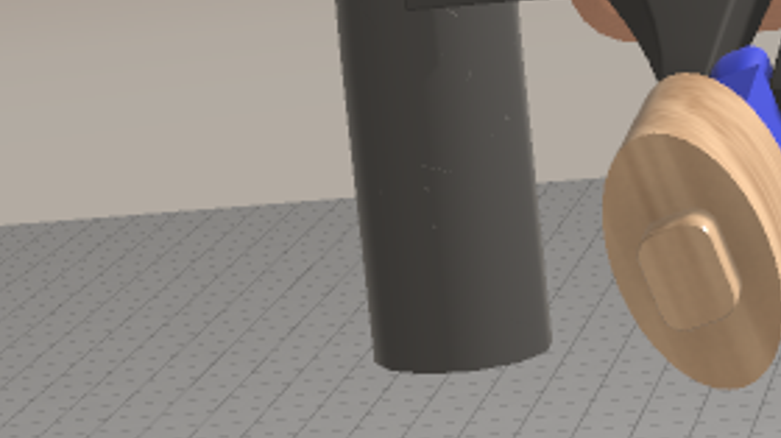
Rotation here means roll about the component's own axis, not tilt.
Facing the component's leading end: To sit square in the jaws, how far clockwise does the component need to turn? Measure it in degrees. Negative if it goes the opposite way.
15.6
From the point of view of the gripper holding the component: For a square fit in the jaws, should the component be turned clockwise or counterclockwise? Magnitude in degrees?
Counterclockwise, 15.6°
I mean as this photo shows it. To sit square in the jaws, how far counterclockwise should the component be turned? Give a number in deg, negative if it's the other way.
-15.6
